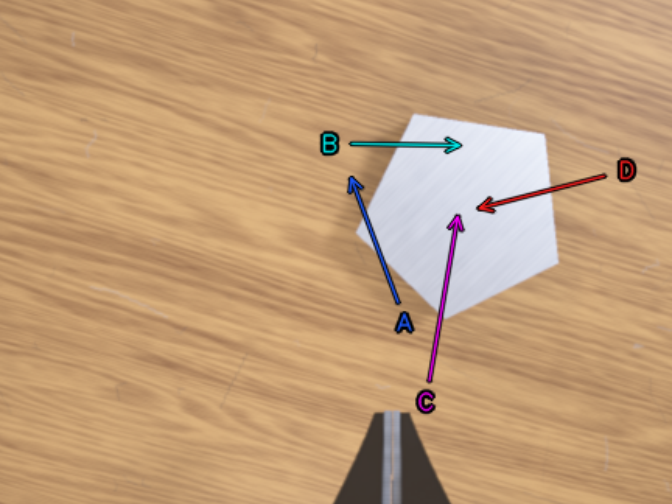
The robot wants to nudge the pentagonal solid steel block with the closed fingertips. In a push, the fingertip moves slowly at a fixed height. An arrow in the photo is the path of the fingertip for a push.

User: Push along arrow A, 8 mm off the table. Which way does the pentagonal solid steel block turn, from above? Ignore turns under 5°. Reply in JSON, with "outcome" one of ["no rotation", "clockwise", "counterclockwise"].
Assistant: {"outcome": "clockwise"}
